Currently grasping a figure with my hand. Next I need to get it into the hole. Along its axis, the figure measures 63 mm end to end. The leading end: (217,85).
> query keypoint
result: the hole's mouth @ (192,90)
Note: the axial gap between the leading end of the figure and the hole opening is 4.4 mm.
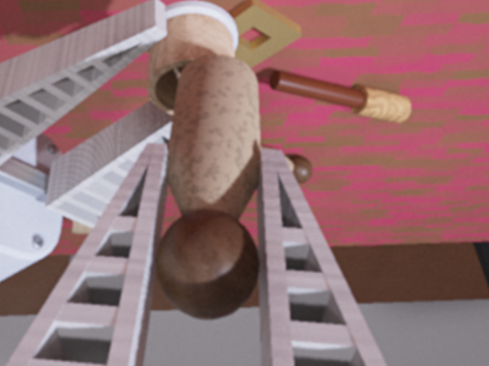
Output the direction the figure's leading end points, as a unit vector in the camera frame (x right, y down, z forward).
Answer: [0.09, -0.59, 0.80]
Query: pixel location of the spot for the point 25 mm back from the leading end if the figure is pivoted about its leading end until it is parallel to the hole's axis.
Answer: (222,164)
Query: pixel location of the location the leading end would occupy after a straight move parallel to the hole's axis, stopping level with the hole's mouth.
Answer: (216,73)
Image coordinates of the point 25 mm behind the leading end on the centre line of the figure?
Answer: (213,152)
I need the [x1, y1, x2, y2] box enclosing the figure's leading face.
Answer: [180, 54, 255, 114]
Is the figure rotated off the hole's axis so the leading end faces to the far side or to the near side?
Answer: Far side
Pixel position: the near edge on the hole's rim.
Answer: (190,65)
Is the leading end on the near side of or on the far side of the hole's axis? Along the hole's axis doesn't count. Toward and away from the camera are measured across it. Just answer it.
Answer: Near side
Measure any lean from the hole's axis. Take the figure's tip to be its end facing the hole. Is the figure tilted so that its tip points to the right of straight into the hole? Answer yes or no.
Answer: yes
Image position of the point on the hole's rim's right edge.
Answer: (229,89)
